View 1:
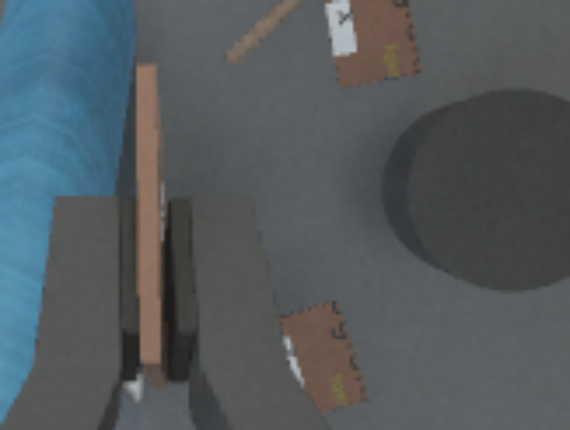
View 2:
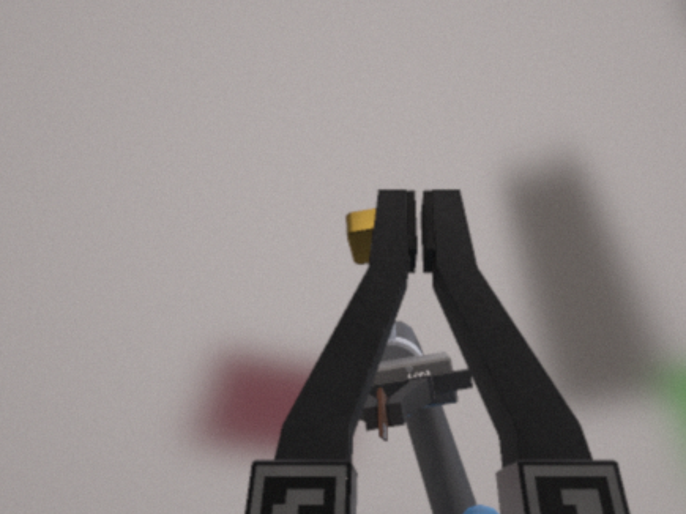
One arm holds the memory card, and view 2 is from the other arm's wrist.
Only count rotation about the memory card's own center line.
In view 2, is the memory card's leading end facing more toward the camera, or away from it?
Toward
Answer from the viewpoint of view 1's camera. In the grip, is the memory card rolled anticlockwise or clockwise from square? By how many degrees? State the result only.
Anticlockwise, 6°
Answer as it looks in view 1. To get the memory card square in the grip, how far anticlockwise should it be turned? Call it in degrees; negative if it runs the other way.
-6
